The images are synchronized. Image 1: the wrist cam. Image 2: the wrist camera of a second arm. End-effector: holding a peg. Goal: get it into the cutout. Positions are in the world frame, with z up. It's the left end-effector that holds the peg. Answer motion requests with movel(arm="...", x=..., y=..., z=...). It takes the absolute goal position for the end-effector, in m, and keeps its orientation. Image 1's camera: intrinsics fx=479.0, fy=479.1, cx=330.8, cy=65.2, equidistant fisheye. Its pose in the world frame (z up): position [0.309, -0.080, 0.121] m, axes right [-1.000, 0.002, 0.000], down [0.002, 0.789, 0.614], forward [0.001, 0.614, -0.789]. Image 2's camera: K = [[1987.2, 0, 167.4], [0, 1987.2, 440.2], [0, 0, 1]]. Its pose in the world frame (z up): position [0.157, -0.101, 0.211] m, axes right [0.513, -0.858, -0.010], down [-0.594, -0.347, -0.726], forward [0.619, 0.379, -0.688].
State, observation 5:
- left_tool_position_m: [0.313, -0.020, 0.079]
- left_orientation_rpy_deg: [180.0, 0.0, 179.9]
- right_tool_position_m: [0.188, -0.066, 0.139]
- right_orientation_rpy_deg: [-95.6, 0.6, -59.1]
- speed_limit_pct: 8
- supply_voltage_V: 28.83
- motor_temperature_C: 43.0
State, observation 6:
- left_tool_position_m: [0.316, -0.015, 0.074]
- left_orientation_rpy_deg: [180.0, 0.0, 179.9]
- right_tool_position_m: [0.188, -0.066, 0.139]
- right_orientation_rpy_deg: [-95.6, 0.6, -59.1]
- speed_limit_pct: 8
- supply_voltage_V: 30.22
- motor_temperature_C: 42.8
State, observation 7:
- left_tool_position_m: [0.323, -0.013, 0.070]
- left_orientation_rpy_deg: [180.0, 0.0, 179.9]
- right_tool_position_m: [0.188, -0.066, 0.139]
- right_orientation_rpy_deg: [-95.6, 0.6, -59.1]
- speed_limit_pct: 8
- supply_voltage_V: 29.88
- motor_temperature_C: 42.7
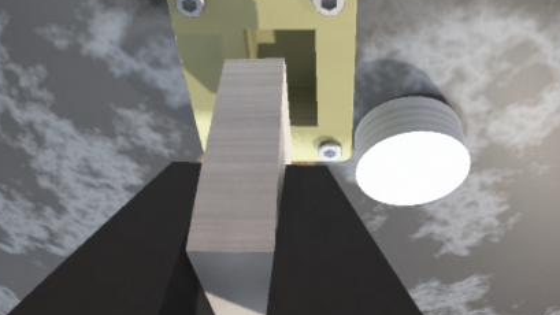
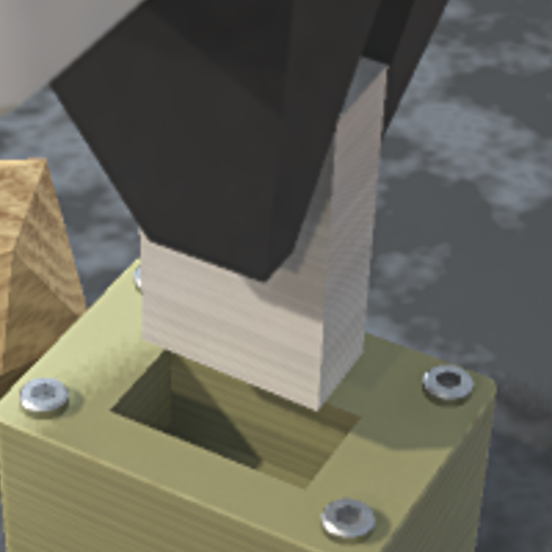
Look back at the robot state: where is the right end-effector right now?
[0.188, -0.066, 0.139]
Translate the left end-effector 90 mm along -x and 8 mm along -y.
movel(arm="left", x=0.233, y=-0.021, z=0.070)
